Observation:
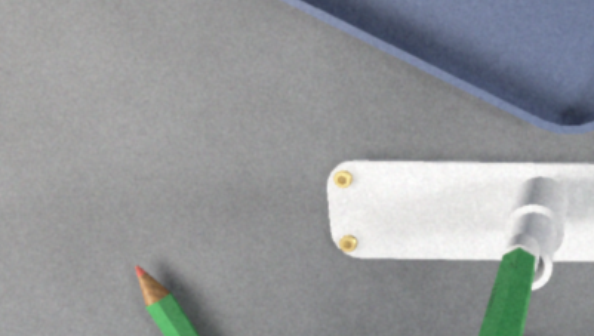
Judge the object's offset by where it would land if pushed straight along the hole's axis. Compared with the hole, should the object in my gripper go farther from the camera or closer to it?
It should go farther from the camera.

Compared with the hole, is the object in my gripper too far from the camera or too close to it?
It's too close to the camera.

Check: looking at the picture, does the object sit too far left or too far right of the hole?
Too far left
